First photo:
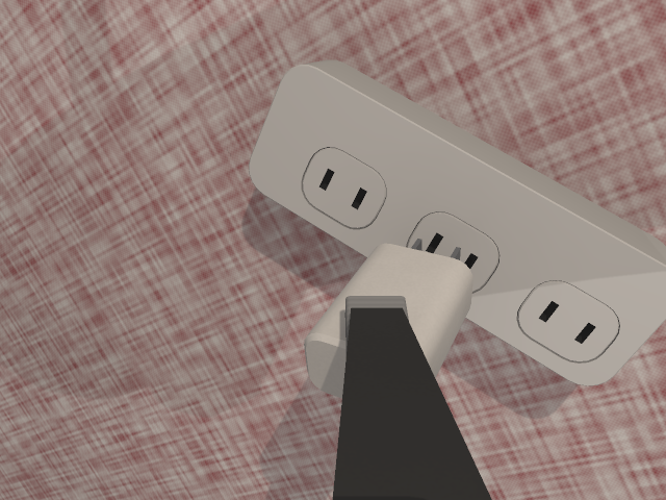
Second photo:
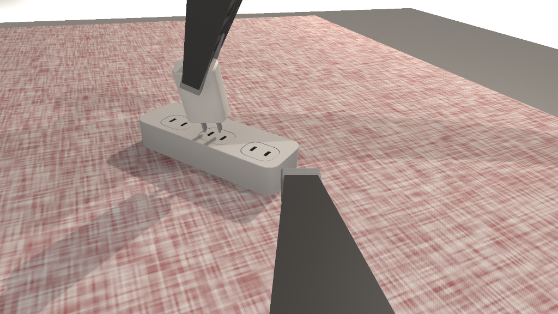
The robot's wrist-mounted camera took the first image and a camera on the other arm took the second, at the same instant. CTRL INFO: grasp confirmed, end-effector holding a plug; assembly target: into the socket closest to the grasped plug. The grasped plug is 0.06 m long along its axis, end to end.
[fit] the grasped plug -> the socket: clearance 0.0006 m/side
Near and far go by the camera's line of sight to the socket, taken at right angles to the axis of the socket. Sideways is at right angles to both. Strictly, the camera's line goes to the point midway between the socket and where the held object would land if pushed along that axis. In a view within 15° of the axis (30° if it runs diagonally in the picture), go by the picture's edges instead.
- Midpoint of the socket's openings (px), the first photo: (451, 253)
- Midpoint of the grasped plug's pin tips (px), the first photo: (438, 250)
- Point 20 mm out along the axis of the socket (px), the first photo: (439, 277)
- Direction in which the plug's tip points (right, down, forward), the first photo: [0.46, -0.53, 0.71]
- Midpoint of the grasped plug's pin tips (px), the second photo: (213, 130)
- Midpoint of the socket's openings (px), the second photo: (216, 135)
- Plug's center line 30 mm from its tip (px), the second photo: (204, 100)
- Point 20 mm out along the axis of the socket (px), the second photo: (216, 113)
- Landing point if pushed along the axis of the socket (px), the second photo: (213, 134)
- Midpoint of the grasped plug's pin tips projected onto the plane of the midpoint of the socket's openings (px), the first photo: (441, 246)

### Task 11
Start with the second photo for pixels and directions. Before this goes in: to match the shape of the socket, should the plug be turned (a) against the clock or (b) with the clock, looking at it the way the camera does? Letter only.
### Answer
b

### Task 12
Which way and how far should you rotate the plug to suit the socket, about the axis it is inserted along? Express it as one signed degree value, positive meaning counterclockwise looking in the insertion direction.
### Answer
-23°

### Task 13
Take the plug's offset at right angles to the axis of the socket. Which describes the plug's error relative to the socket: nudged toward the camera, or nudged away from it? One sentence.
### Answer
It's nudged away from the camera.

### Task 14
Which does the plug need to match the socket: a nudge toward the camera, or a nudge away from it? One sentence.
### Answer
It needs a nudge toward the camera.

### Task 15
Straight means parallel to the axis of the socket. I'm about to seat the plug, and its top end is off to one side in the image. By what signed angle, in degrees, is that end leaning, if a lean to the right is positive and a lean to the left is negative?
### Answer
-10°

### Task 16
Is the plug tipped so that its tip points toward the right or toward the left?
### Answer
Its tip points toward the right.

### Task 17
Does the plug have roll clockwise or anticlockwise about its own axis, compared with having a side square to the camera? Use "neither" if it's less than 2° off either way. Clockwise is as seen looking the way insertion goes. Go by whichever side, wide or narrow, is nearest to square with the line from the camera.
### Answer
Clockwise

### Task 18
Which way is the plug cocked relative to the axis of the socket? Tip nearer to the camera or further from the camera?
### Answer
Further

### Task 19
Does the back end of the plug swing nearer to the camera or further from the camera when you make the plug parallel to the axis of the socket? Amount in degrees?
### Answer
Further, 11°

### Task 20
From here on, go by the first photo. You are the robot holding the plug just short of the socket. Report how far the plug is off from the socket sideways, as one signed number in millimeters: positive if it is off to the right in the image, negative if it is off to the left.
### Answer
-4.0 mm

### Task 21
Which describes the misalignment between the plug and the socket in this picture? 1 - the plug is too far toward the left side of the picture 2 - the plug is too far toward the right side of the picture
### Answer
1

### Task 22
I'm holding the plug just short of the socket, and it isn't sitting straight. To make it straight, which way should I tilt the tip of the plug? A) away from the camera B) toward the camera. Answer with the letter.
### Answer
A
